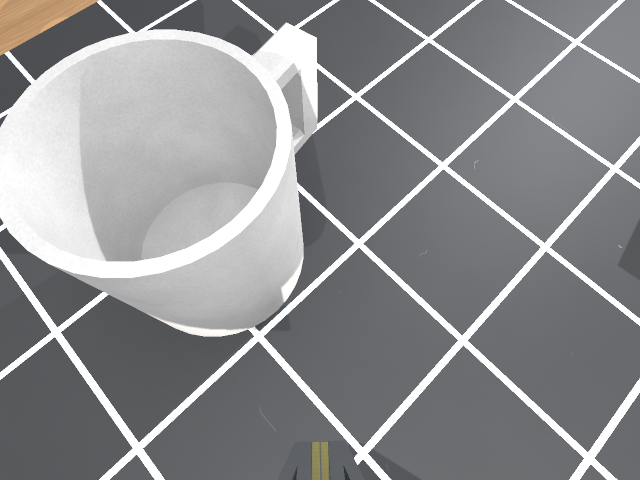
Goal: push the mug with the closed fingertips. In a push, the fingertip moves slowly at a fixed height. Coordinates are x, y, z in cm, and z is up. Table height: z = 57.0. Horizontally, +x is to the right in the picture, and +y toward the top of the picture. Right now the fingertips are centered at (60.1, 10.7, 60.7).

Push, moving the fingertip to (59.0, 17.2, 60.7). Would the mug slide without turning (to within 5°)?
No
